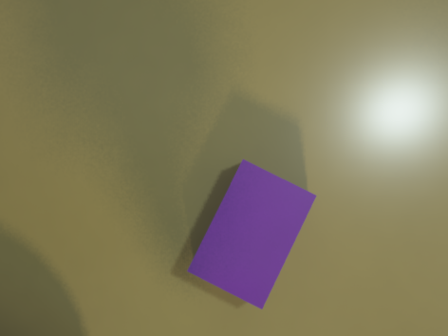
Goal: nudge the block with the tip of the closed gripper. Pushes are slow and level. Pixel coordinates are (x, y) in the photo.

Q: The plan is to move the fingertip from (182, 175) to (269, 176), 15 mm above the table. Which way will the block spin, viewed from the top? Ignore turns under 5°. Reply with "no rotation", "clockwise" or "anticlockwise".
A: clockwise
